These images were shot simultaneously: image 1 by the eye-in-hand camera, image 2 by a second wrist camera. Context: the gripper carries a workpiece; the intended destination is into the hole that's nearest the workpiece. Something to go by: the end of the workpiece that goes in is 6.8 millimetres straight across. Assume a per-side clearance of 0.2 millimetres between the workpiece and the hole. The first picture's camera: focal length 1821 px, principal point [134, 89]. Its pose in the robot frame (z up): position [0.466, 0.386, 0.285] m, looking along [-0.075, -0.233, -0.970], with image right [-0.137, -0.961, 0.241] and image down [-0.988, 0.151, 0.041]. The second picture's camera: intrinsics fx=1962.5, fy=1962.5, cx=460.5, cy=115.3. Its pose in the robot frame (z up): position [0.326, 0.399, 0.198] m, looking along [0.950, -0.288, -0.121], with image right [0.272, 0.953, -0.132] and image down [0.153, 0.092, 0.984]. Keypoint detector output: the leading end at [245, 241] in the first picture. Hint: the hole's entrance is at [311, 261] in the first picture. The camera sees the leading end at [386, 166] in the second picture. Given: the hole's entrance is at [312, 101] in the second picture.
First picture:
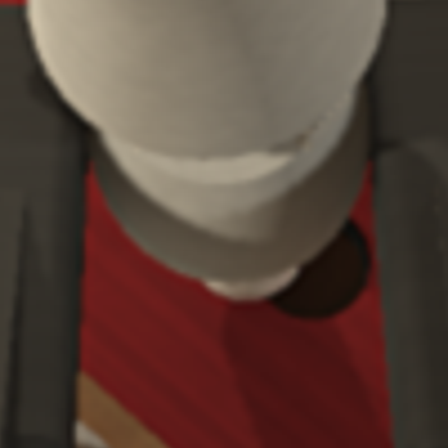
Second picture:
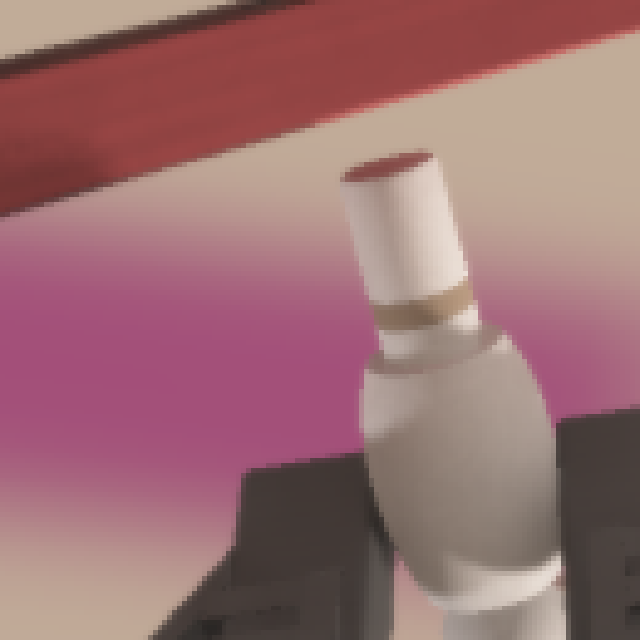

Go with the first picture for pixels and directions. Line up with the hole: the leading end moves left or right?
Right

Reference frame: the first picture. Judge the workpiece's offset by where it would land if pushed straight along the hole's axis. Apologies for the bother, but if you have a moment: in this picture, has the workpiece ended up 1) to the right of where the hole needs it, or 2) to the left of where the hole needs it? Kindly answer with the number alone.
2

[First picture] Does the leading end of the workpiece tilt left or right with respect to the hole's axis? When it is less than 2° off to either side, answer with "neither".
neither
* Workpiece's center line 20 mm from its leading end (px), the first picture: [230, 142]
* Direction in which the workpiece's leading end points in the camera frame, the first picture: [0.09, 0.31, 0.95]
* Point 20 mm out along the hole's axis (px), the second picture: [378, 389]
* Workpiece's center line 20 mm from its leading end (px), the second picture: [459, 444]
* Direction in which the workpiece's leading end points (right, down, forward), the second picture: [-0.24, -0.95, -0.19]
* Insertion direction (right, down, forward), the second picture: [-0.21, -0.97, -0.12]
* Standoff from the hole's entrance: 5 mm
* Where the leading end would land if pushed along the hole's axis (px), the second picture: [369, 88]
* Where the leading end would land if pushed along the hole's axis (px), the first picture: [247, 255]
